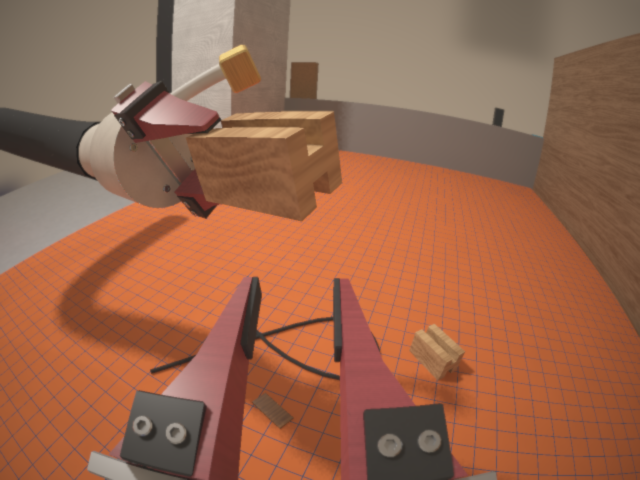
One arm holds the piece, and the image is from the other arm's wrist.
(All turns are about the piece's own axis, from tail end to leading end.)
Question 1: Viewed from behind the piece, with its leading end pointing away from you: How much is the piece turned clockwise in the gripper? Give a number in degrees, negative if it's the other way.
-18
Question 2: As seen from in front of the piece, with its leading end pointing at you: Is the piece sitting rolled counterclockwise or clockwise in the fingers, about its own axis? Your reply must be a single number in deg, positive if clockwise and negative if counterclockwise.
18
